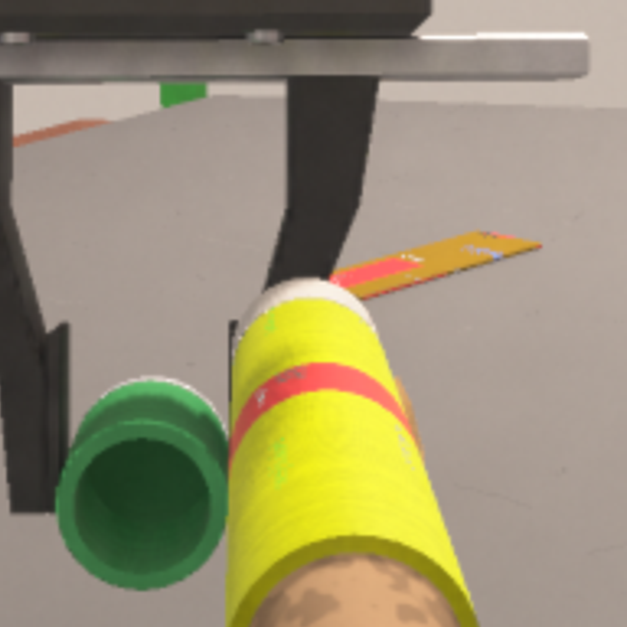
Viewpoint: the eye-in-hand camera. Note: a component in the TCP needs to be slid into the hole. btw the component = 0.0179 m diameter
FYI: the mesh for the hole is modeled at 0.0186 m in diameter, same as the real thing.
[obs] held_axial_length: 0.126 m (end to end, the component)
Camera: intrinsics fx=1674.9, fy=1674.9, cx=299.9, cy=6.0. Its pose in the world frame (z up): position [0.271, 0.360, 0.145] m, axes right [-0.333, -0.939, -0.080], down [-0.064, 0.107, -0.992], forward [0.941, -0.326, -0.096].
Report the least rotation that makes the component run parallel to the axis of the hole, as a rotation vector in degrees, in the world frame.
[0, 0, 0]

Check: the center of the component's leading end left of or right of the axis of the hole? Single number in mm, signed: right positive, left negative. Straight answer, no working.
19.9

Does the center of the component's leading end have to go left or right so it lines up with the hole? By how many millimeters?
left, 19.9 mm

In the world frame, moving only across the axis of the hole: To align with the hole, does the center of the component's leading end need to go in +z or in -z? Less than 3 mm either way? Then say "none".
-z

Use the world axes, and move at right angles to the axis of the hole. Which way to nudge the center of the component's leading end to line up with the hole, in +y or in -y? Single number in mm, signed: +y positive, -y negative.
22.7

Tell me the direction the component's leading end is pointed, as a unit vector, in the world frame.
[0.95, -0.30, -0.06]

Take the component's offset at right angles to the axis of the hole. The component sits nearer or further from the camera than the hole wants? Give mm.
Nearer, 26.8 mm.

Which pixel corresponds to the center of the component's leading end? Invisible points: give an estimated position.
x=305, y=349

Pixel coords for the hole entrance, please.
x=142, y=506

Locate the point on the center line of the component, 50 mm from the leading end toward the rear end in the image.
x=325, y=476

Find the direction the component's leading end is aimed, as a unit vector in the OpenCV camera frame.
[-0.03, -0.03, 1.00]

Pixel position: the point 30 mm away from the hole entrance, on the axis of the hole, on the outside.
x=126, y=590

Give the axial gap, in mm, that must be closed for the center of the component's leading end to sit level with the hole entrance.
19.8 mm

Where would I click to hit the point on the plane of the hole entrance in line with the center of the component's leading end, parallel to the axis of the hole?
x=300, y=314

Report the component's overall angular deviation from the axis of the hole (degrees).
0 deg
